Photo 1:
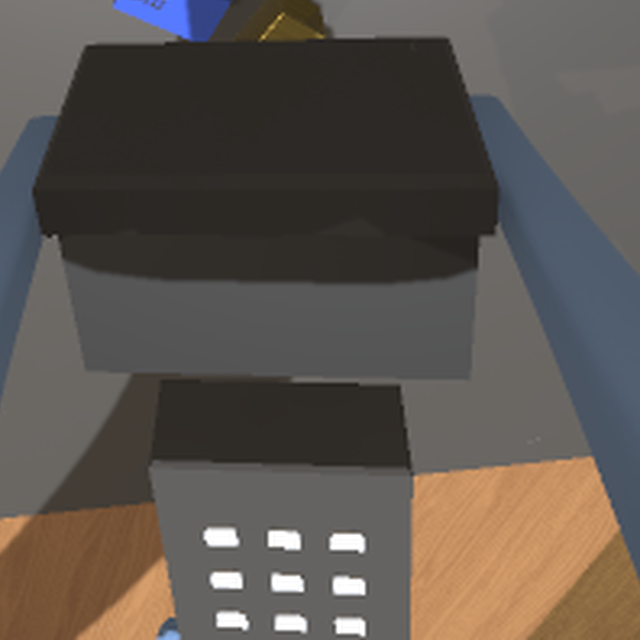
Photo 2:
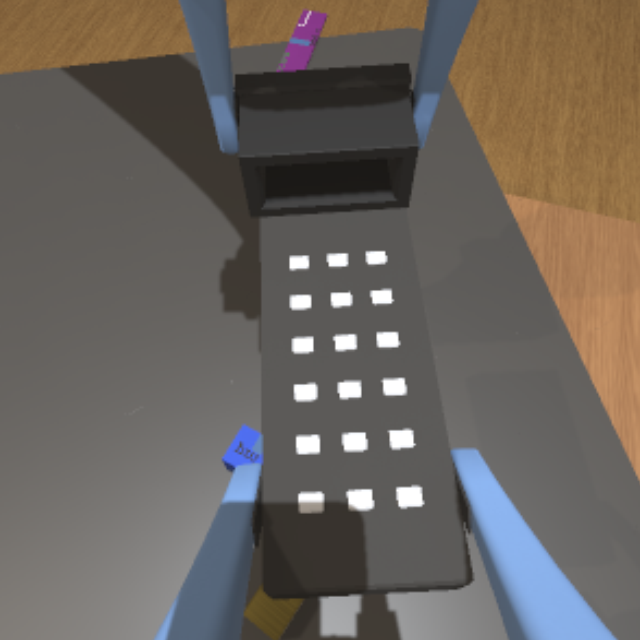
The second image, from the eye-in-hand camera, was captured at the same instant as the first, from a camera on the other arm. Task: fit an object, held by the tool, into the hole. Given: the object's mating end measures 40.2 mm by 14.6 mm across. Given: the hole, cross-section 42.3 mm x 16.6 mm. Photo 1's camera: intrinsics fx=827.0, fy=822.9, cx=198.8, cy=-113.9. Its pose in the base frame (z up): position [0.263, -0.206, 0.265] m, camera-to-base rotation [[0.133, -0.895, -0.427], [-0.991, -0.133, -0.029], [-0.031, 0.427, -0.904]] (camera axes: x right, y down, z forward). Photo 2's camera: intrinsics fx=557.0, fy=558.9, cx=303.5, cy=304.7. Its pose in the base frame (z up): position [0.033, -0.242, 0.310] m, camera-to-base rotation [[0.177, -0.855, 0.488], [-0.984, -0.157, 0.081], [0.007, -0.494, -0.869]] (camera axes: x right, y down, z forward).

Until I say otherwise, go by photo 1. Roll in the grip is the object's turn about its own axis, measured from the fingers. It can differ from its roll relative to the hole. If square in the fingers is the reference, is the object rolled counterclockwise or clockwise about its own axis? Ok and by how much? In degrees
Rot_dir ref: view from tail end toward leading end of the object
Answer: clockwise, 3 deg
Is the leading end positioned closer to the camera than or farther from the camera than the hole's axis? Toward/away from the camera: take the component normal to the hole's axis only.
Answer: closer
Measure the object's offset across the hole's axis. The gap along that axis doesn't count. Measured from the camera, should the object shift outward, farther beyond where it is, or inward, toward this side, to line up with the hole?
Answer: Outward
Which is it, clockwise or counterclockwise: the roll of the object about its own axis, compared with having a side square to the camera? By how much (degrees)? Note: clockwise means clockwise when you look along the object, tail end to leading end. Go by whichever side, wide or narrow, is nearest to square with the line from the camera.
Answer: counterclockwise, 4 deg
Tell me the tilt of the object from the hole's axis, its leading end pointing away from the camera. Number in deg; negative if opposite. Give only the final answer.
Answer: 0
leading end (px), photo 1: (278, 421)
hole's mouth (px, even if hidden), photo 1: (273, 292)
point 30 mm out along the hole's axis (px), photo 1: (282, 418)
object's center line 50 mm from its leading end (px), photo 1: (292, 599)
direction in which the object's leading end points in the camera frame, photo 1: [-0.09, -0.91, -0.40]
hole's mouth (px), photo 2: (329, 184)
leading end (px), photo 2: (332, 227)
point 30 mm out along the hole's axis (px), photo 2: (335, 261)
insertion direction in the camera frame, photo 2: [-0.04, -0.85, 0.52]
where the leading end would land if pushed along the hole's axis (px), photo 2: (327, 171)
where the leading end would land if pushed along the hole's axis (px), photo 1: (271, 325)
